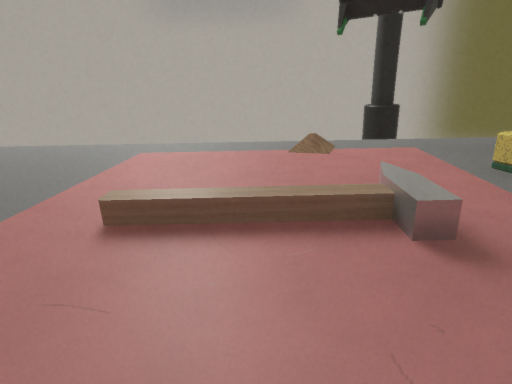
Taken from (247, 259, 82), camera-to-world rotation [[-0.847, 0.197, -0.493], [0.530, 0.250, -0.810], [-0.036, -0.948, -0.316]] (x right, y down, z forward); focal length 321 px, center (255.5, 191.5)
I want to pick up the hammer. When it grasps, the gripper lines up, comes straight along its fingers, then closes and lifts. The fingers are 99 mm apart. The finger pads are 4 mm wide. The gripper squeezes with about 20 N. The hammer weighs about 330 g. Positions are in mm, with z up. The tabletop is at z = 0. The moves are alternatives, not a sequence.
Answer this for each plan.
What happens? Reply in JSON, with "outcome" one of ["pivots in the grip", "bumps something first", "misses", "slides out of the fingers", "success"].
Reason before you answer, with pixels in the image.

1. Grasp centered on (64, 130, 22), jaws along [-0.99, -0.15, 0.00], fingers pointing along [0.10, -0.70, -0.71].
Open fingertips: (344, 193) and (422, 162)
Their height above the table: 22 mm
Way in: clear.
The fingers overlap it by 4 mm from their tips.
They meet a corner or a slope.
That's too steep for friction to hold.
Answer: {"outcome": "slides out of the fingers"}

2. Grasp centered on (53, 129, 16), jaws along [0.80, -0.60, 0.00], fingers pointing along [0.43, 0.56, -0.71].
Open fingertips: (324, 181) and (473, 179)
Their height above the table: 16 mm
Way in: clear.
The fingers overlap it by 12 mm from their tips.
Width at the pads: 18 mm
Once gripped, the pads press on it about 15° from head-on.
Weight: about 330 g
Center of mass: (387, 198)
The pads can hold that.
Answer: {"outcome": "success"}

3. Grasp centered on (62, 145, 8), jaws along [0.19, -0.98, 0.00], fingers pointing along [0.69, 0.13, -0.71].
Open fingertips: (342, 185) and (502, 221)
Their height above the table: 8 mm
Way in: clear.
The fingers overlap it by 23 mm from their tips.
Width at the pads: 38 mm
Once gripped, the pads press on it about 10° from head-on.
Weight: about 330 g
Center of mass: (387, 198)
The pads can hold that.
Answer: {"outcome": "success"}

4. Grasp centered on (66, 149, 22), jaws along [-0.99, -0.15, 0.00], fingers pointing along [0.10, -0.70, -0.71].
Open fingertips: (370, 202) and (446, 167)
Their height above the table: 22 mm
Way in: clear.
The fingers overlap it by 3 mm from their tips.
They meet a corner or a slope.
That's too steep for friction to hold.
Answer: {"outcome": "slides out of the fingers"}

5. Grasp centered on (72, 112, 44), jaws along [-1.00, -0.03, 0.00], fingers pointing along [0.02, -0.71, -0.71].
Open fingertips: (306, 151) and (404, 133)
Their height above the table: 44 mm
Way in: clear.
Between the pads: nothing. They close 27 mm to the side of it.
Answer: {"outcome": "misses"}
